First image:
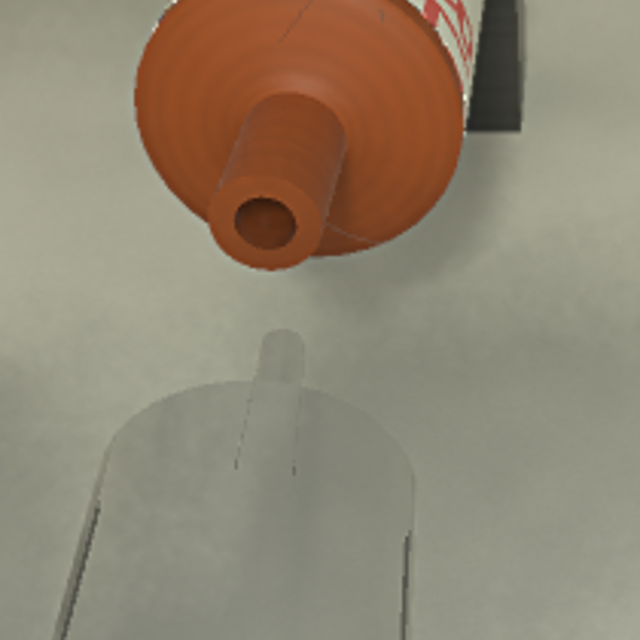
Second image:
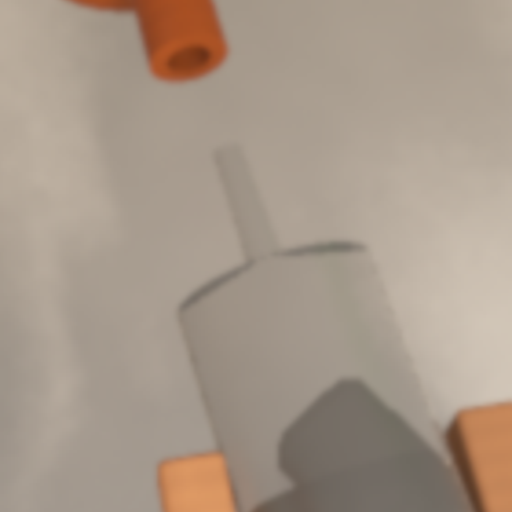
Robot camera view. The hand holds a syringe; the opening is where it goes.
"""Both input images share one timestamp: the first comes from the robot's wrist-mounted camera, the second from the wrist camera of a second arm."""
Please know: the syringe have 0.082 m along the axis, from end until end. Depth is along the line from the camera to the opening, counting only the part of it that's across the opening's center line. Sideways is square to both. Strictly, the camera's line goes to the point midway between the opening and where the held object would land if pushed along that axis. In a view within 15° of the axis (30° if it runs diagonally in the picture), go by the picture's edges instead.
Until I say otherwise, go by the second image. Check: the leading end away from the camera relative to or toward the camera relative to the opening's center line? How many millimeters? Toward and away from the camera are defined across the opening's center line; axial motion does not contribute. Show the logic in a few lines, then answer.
The second image: leading end at [227, 150], opening at [188, 59]
The first image: leading end at [283, 345], opening at [265, 223]
Let g be the gap along the axis, d the offset away from the second image's camera, and s the offset to the right in the second image
s ≈ 1.5 mm
In the second image it looks 12.0 mm out along the axis: 0.84 g + 0.54 d = 12.0
In the first image it looks 4.7 mm across the axis (right is positive): 0.55 d + 0.84 s = 4.7
Solving: g = 10.3 mm, d = 6.3 mm
=> Away, 6.3 mm

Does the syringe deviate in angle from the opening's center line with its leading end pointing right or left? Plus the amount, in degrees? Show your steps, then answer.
Leading end at [227, 150]
30 mm back along its center line: [309, 386]
If it were straight, that would be at [295, 384]
The difference has a component of 12.9 px right
At about 9.11 px/mm, that's 12.9 / 9.11 = 1.4 mm
Its rear end leans asin(1.4 / 30) = 3° that way, so its leading end points left
=> Left, 3°

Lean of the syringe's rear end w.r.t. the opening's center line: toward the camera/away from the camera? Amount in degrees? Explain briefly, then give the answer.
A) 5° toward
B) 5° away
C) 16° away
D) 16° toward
If it were straight, the syringe would be seen about 62° from end-on
It's seen about 67° from end-on
Its rear end leans 67 - 62 = 5° away from the camera, so its leading end points toward the camera
=> B

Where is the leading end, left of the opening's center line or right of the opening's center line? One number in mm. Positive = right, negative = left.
1.5
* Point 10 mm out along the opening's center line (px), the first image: [243, 286]
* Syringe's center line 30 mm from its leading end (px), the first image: [241, 622]
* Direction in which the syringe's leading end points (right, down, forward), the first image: [-0.11, -0.59, 0.80]
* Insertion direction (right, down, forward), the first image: [-0.05, -0.54, 0.84]
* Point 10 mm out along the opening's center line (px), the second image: [208, 128]
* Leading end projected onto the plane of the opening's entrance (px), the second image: [207, 81]
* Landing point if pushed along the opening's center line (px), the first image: [302, 279]

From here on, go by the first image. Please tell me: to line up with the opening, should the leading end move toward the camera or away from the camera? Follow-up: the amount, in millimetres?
Toward, 4.6 mm

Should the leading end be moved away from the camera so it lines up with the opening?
No
